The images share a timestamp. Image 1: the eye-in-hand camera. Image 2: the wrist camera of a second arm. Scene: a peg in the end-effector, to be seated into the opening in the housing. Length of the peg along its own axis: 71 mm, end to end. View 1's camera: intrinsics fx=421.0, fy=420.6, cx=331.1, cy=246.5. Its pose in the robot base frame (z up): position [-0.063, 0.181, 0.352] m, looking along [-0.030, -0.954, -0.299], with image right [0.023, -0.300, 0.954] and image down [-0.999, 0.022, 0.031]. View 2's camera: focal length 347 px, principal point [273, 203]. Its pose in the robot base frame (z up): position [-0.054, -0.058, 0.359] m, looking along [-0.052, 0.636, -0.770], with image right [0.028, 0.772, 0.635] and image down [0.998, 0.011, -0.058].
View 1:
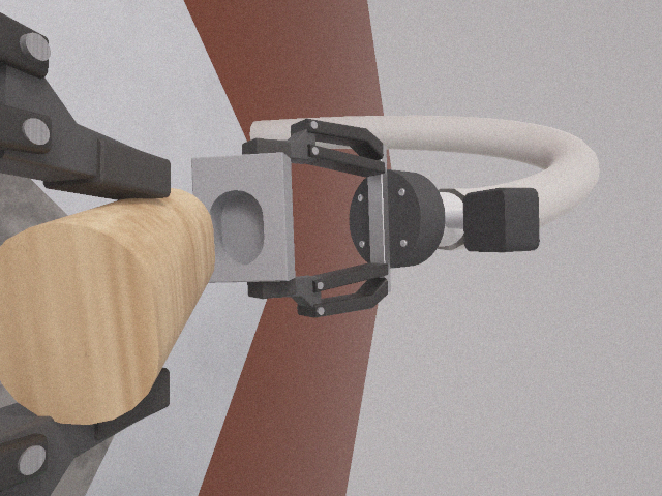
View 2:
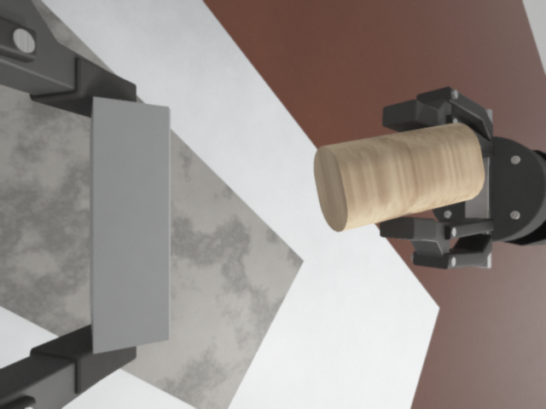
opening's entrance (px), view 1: [236, 228]
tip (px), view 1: [171, 244]
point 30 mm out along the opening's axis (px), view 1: [213, 227]
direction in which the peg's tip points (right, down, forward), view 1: [-0.12, -0.22, 0.97]
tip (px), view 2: [329, 189]
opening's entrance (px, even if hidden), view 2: [154, 205]
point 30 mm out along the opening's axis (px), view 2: [234, 205]
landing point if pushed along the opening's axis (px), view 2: [156, 185]
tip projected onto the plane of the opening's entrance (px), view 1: [242, 241]
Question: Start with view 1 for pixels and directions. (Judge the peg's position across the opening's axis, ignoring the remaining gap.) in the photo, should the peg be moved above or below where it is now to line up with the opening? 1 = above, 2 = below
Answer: 1
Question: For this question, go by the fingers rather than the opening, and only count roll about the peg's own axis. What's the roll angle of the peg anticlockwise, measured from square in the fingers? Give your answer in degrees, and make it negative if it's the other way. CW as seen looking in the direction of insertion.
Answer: +1
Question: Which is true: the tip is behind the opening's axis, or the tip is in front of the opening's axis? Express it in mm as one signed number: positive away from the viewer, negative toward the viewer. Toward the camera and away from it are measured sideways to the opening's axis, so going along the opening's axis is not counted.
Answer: -3.3
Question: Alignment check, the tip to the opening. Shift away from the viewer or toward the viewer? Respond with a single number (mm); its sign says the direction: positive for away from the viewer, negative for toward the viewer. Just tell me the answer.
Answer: +3.3
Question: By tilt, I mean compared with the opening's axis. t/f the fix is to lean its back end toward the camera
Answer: false
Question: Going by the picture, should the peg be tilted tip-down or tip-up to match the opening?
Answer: tip-down
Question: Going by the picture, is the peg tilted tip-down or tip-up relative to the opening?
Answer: tip-up
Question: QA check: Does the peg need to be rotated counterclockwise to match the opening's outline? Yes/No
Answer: Yes
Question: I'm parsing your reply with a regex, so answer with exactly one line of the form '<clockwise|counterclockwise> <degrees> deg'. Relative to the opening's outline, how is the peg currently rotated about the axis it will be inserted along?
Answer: clockwise 2 deg
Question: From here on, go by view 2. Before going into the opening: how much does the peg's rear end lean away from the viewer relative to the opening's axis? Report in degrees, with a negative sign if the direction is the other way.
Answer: -13
